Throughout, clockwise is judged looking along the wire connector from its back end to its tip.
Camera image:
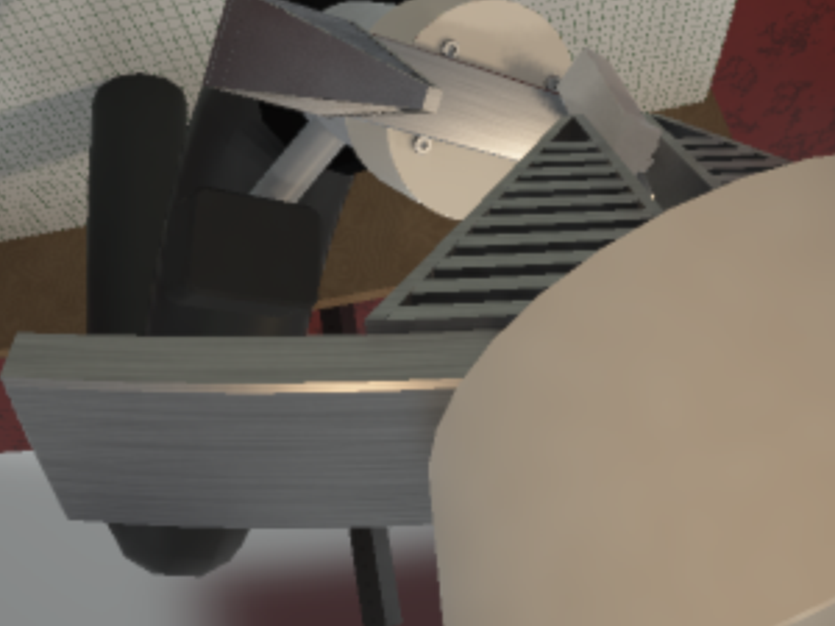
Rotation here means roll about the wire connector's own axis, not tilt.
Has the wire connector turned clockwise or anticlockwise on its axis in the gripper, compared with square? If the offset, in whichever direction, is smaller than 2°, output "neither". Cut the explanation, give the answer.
Clockwise

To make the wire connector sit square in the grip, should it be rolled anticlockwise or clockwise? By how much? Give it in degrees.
Anticlockwise, 28.7°
